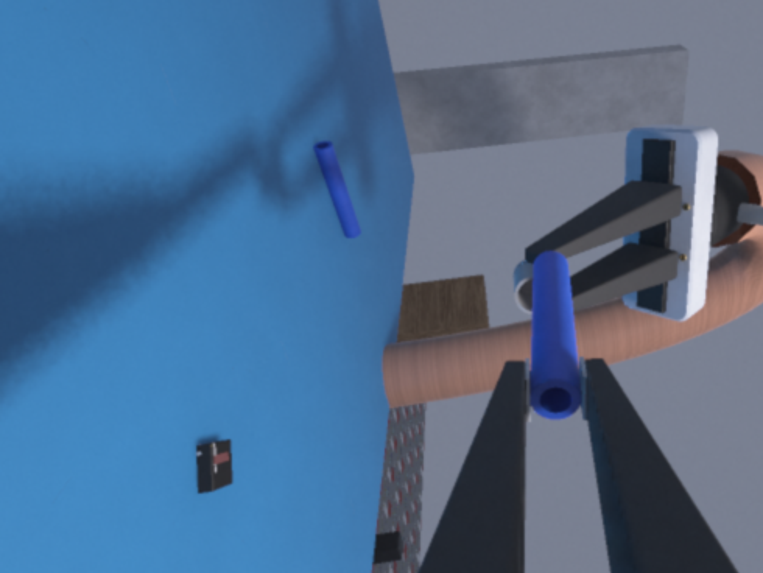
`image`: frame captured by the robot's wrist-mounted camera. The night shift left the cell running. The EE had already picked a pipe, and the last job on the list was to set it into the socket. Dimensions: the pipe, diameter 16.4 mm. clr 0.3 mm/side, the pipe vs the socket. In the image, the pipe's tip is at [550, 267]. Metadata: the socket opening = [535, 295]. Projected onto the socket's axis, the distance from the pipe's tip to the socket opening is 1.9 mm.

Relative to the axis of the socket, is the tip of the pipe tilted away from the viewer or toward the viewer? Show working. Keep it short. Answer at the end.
If it were straight, the pipe would be seen about 20° from end-on
It's seen about 25° from end-on
Its back end leans 25 - 20 = 5° away from the viewer, so its tip points toward the viewer
Final answer: toward

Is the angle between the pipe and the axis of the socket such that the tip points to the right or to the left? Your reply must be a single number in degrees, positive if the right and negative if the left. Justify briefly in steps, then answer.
Tip at [550, 267]
50 mm back along its center line: [552, 322]
If it were straight, that would be at [562, 309]
The difference has a component of 12.0 px to the left
At about 2.59 px/mm, that's 12.0 / 2.59 = 4.6 mm
Its back end leans asin(4.6 / 50) = 5° that way, so its tip points to the right
Final answer: 5

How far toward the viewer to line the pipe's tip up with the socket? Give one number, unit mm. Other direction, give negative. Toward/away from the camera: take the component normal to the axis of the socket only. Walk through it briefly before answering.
Tip at [550, 267], socket at [535, 295]
Gap along the axis ≈ 1.9 mm
Pushed straight in, it lands at [550, 265]
Its miss has a component of 25.9 px toward the viewer
Scale that way ≈ 1.96 px/mm
Offset = 25.9 / 1.96 = 13.2 mm
Final answer: -13.2

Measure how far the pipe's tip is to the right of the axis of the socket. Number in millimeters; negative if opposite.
10.1

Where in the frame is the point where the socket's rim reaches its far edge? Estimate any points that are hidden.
[538, 311]

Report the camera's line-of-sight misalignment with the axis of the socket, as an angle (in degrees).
22
